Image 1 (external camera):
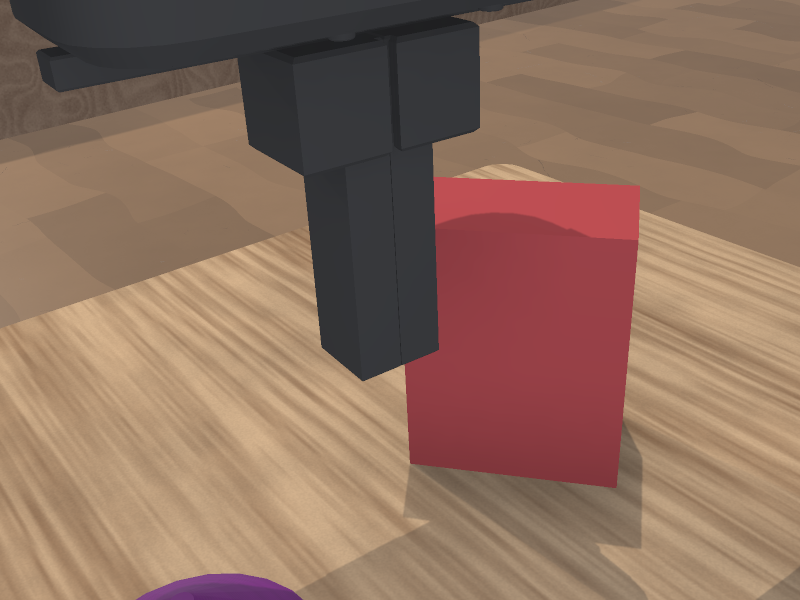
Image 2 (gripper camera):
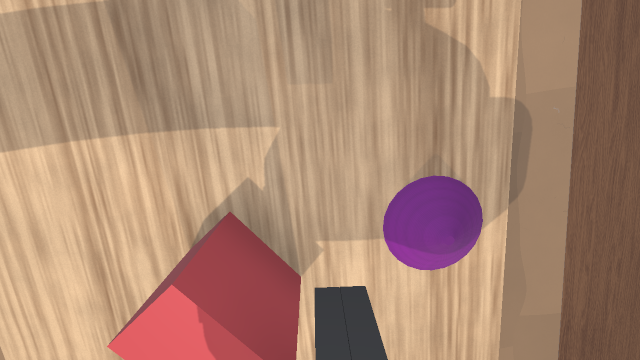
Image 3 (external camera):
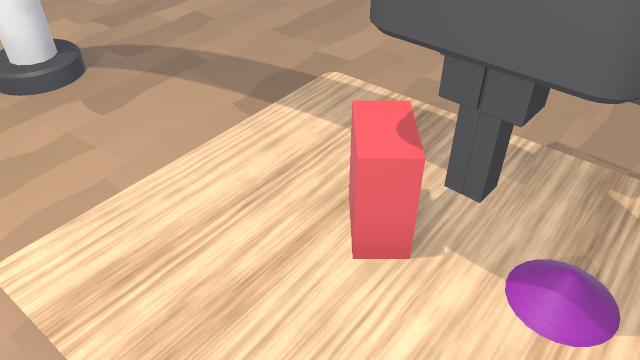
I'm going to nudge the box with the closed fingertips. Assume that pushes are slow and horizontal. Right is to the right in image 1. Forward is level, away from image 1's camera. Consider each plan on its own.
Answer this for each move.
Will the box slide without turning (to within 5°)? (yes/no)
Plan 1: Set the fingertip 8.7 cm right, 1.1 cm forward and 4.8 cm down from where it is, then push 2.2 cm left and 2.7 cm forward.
no
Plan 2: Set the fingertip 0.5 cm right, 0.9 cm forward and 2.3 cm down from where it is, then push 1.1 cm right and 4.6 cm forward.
no
